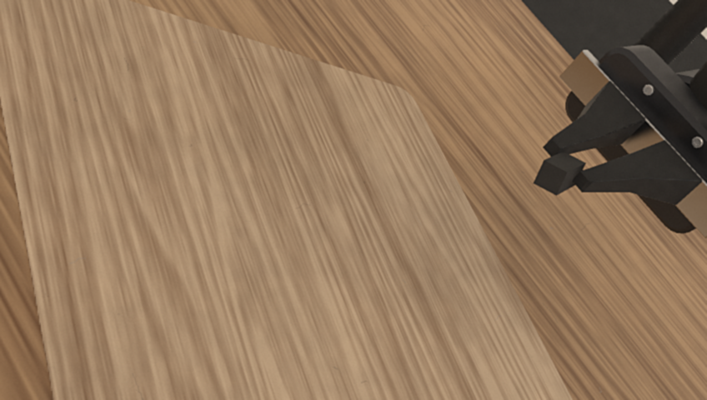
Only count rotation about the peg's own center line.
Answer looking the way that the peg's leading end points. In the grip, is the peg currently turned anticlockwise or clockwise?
clockwise

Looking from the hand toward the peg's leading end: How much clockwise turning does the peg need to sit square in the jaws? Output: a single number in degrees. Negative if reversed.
-20

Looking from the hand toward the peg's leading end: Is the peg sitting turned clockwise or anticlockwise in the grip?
clockwise

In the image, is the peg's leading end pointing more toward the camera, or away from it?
toward
